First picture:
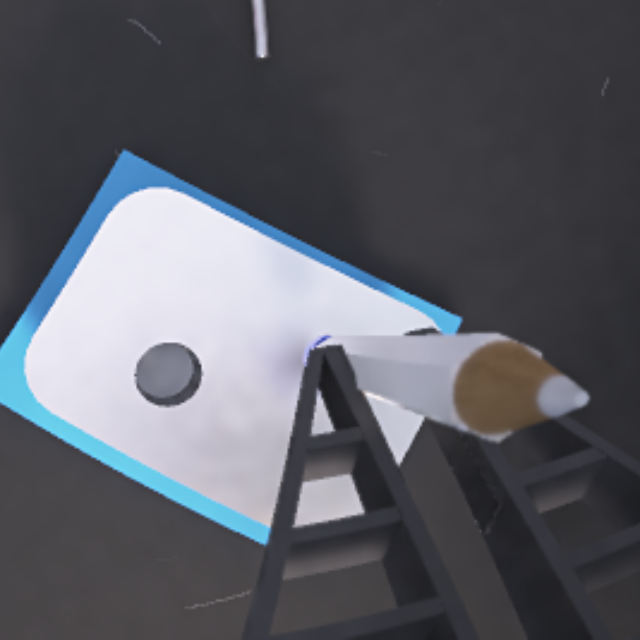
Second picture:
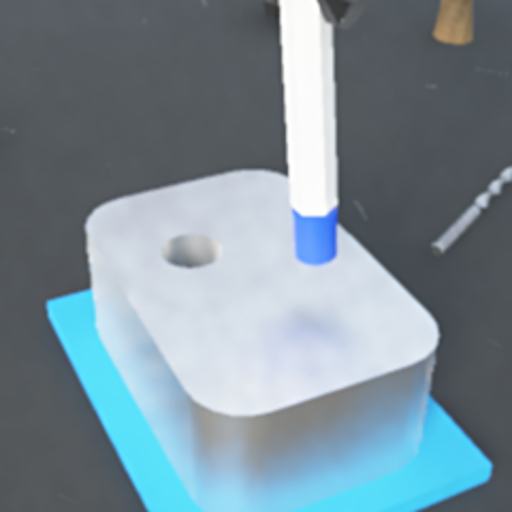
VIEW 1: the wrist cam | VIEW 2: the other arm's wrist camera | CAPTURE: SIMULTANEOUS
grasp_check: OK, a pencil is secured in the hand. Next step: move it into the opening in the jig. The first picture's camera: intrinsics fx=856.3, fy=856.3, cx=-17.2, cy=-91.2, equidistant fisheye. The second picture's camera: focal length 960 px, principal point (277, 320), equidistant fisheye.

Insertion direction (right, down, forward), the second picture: [-0.02, 0.79, 0.62]
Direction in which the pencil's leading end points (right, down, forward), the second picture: [0.05, 0.81, 0.58]
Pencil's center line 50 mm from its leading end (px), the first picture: (380, 367)
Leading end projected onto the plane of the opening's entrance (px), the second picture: (314, 292)
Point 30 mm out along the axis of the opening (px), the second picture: (186, 107)
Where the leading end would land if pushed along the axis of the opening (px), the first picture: (316, 356)
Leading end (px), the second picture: (316, 258)
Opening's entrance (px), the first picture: (168, 374)
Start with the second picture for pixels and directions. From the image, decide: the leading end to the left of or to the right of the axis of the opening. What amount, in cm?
Right, 2.3 cm
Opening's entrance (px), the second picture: (191, 250)
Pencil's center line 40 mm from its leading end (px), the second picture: (307, 39)
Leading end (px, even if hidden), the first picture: (324, 356)
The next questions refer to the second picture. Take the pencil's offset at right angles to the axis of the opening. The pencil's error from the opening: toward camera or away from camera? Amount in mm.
Toward camera, 13 mm.
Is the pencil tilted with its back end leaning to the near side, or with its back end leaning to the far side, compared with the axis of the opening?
Far side
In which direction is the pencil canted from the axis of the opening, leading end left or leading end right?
Right
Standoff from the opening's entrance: 0.7 cm
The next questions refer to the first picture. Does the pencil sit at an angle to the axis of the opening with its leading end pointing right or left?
Right
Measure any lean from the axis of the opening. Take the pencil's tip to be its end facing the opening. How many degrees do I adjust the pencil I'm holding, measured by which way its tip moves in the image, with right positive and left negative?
-5°
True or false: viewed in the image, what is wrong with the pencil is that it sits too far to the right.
True
